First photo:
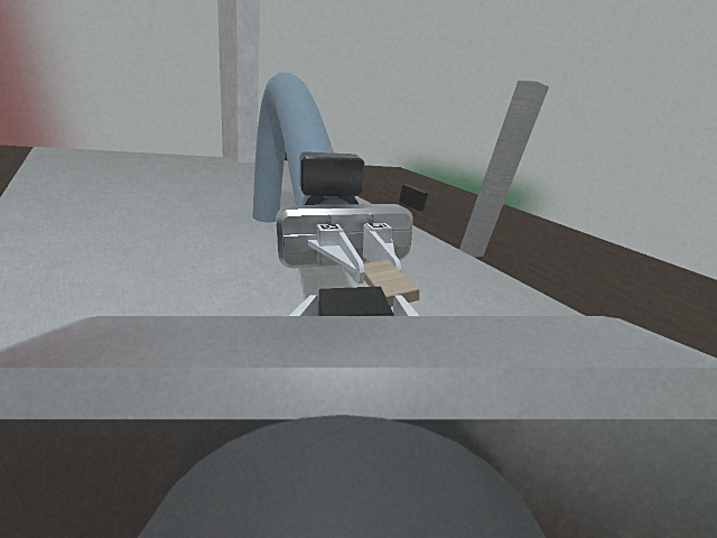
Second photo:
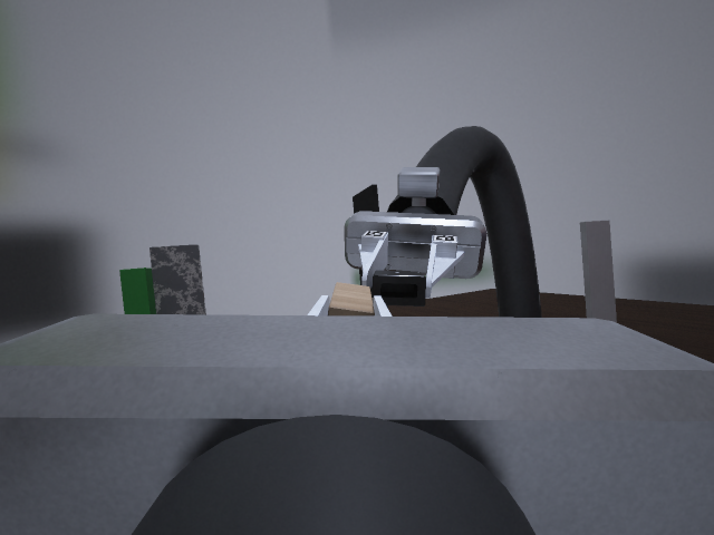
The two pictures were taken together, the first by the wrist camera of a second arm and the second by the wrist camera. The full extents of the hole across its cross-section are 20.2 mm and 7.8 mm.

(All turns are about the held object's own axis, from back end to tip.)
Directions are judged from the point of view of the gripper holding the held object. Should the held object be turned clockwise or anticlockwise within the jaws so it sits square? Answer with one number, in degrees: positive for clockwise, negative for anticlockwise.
-7
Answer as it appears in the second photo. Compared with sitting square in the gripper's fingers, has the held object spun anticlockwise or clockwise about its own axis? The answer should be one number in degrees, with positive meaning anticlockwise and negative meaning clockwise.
-7
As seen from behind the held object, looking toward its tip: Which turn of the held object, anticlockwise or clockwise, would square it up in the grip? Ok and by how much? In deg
anticlockwise, 7 degrees
